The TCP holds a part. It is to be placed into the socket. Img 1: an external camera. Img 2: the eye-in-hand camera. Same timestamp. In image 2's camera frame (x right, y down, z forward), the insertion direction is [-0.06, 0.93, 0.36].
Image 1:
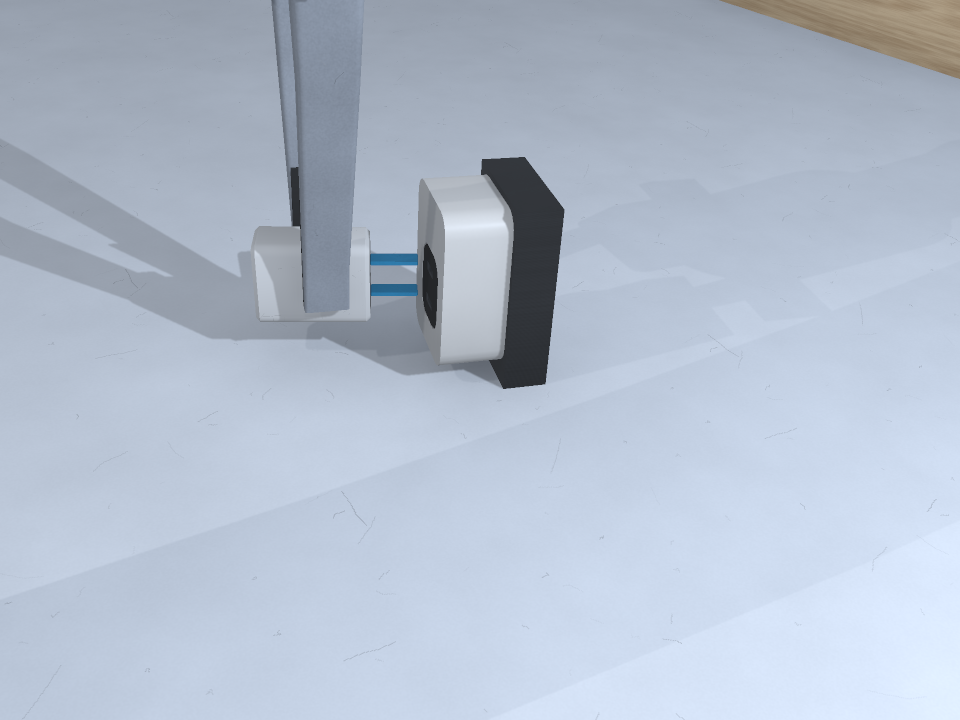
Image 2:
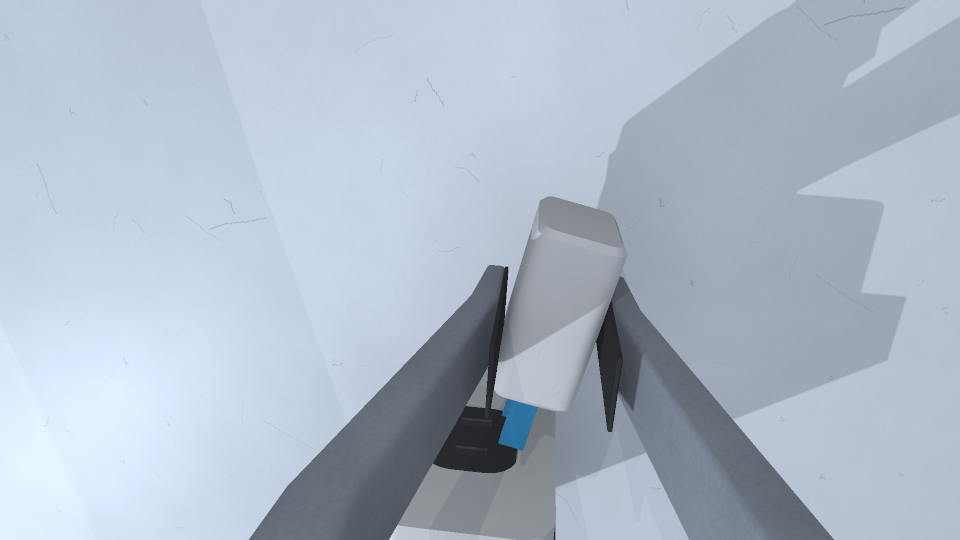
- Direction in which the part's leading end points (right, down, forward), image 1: [1.00, 0.00, 0.08]
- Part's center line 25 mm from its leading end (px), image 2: x=540, y=347
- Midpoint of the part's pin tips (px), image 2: x=512, y=431
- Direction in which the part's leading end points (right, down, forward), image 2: [-0.25, 0.90, 0.35]
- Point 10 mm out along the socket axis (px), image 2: x=475, y=402
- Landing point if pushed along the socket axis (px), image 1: x=423, y=274
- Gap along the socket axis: 2.1 mm

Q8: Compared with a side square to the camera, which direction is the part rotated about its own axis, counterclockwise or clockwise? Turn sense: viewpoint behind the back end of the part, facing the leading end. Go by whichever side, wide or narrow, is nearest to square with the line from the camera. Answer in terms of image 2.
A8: Counterclockwise
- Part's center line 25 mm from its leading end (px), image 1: x=348, y=274
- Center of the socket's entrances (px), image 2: x=473, y=436
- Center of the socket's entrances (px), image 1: x=429, y=286
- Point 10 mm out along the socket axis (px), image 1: x=402, y=288
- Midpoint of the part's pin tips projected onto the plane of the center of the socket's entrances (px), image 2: x=511, y=438
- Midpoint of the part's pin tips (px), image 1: x=417, y=274
